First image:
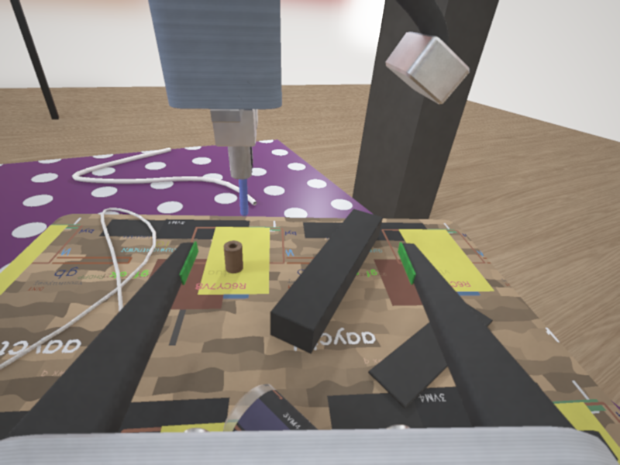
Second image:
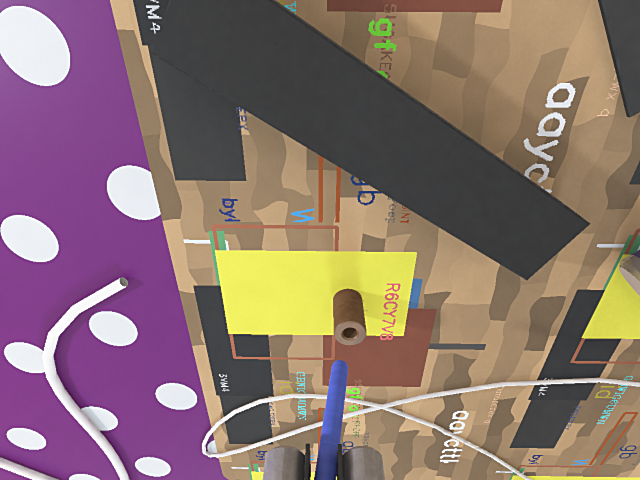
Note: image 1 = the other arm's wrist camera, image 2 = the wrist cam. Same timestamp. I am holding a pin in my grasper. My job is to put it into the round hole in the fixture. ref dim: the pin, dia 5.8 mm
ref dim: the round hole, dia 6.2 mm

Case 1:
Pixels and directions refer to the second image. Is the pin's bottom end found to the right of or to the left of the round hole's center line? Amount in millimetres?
left, 4.3 mm

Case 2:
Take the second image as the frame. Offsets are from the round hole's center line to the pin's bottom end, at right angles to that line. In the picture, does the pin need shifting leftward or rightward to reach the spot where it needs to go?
It needs shifting rightward.

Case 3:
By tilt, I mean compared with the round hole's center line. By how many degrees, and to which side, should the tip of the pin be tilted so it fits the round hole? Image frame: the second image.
8.2° to the left

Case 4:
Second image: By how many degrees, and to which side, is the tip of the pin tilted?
8.2° to the right

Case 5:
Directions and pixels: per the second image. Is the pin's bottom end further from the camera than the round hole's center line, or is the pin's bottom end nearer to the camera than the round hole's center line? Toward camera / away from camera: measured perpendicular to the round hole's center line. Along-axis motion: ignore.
nearer

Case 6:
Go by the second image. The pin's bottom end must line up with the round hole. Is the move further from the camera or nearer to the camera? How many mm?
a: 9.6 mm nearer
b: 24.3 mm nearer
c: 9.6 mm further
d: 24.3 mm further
c
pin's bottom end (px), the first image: [244, 215]
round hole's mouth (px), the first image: [232, 245]
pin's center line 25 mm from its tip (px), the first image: [243, 182]
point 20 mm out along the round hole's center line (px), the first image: [231, 223]
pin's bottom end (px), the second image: [340, 362]
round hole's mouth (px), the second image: [350, 334]
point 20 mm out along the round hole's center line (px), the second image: [353, 372]
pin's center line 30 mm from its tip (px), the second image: [329, 444]
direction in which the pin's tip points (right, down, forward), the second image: [0.15, -0.51, 0.84]
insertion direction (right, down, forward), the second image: [0.01, -0.51, 0.86]
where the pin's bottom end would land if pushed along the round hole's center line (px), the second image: [338, 317]
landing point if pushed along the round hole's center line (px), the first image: [245, 241]

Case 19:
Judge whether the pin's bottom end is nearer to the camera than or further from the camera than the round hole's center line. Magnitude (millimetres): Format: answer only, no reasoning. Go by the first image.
further, 4.0 mm

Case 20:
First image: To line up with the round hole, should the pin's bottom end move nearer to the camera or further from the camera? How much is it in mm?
nearer, 4.0 mm

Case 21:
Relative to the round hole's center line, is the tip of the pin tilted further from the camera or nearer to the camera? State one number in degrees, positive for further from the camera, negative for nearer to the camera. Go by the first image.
-8.2

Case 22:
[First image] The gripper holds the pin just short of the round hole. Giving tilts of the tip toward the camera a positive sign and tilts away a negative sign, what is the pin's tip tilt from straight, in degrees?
+8.2°
